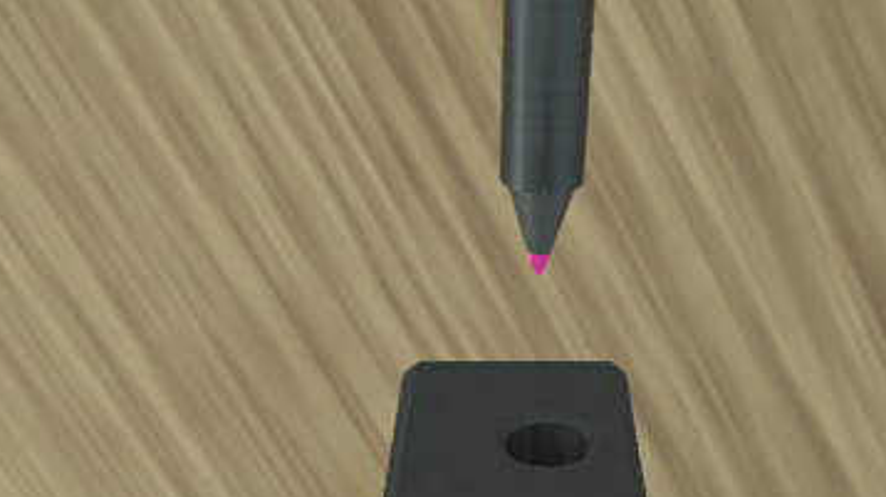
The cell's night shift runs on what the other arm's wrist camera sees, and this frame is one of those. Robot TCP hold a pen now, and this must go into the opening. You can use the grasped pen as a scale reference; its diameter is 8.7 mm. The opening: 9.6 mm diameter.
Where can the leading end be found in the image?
(538, 273)
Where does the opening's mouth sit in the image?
(547, 437)
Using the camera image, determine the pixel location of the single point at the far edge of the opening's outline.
(547, 415)
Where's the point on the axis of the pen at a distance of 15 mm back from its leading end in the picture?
(543, 135)
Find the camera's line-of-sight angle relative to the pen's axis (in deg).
66
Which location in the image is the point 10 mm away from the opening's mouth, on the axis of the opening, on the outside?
(548, 360)
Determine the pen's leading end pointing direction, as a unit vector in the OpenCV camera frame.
[-0.03, 0.86, 0.52]
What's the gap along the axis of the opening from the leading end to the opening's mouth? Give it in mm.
18.8 mm
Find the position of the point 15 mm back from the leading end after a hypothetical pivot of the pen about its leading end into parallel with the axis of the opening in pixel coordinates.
(539, 136)
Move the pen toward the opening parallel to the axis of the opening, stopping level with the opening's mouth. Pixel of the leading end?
(536, 422)
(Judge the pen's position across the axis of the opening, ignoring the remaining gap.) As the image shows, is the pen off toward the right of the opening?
No
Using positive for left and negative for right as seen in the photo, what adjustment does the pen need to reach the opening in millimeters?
-1.2 mm
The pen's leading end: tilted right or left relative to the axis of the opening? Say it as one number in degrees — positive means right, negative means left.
-1
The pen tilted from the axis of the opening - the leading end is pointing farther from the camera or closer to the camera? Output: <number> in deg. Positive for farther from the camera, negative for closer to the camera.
-1
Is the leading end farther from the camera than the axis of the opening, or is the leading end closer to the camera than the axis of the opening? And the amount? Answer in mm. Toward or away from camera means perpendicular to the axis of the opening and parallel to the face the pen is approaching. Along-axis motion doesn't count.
3.1 mm farther
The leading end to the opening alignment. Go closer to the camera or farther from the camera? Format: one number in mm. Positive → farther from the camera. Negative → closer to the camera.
-3.1
